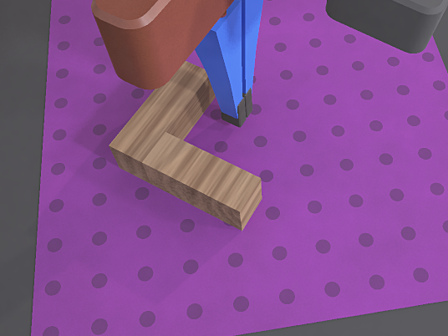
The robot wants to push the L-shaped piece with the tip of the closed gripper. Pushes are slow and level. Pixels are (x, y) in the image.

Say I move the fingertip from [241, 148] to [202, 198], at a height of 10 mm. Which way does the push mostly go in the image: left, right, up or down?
down

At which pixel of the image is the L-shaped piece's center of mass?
[182, 147]

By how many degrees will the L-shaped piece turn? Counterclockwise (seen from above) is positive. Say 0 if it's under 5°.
-31
